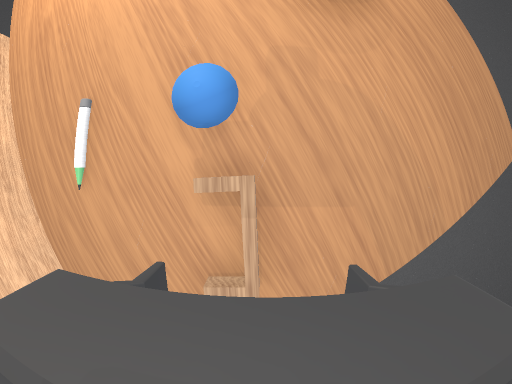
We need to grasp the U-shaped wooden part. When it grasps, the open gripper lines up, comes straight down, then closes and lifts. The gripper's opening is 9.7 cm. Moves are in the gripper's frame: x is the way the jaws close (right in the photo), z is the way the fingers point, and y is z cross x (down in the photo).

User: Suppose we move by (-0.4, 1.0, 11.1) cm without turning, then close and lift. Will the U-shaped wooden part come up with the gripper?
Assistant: Yes

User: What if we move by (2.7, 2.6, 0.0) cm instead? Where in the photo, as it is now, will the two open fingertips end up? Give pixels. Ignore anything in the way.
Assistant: (217, 323) and (379, 315)

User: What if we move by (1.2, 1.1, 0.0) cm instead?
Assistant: (189, 299) and (362, 298)
